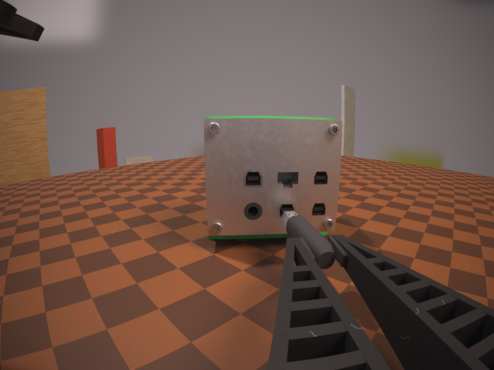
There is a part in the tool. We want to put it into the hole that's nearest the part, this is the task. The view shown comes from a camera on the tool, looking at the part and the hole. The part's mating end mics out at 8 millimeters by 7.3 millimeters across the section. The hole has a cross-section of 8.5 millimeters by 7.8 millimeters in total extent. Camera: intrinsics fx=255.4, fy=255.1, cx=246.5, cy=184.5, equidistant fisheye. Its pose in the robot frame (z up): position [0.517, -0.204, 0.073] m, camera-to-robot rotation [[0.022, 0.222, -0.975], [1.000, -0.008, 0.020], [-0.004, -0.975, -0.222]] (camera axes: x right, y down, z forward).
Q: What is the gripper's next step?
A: Swing the part's back end 6.6° left, pivoting on its tip. Move the part 0.8 mm right and 1.0 mm toward the top of the picture. Then slide it straight in.

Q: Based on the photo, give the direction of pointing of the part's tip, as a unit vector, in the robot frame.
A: [-0.99, -0.14, 0.02]

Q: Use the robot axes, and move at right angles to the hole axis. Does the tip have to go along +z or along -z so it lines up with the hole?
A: +z

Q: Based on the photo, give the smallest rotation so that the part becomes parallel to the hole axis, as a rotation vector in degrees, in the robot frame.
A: [0, -1, -7]

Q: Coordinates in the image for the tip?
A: (288, 217)

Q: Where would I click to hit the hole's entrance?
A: (286, 210)

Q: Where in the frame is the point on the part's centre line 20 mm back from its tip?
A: (301, 231)

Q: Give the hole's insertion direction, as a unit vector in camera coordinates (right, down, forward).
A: [-0.05, -0.22, 0.97]

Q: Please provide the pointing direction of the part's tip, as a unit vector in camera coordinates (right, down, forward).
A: [-0.16, -0.24, 0.96]

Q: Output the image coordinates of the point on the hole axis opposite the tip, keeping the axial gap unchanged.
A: (289, 215)

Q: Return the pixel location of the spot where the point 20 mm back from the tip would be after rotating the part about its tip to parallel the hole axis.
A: (296, 230)

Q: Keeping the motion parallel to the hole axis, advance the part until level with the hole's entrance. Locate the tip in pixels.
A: (285, 212)
